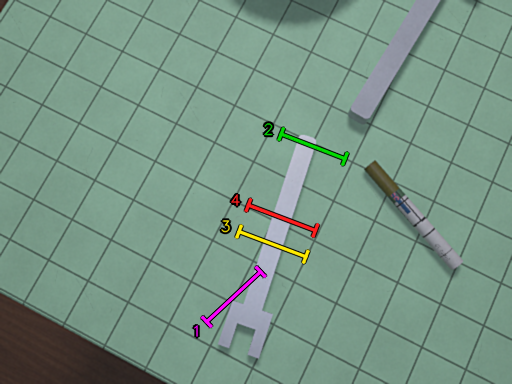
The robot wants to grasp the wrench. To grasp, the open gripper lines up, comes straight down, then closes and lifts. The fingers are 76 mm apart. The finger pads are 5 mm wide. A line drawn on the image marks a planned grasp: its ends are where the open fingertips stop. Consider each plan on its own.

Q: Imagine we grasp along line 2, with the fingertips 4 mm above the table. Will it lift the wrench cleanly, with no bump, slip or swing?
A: No.

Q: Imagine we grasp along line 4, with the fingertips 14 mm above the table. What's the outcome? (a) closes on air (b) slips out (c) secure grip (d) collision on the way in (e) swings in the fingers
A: a

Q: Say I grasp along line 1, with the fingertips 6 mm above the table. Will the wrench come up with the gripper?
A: No
